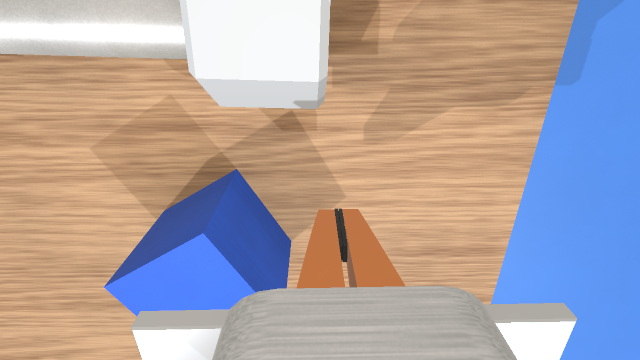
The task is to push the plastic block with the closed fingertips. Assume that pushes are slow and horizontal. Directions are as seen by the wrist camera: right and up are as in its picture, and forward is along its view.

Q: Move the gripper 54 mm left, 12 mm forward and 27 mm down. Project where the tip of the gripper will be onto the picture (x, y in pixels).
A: (220, 272)

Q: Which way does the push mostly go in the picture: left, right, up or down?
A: left

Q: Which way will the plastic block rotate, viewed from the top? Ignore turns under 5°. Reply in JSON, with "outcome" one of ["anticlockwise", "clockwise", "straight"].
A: {"outcome": "straight"}

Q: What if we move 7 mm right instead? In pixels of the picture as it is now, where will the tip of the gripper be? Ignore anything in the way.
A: (353, 216)
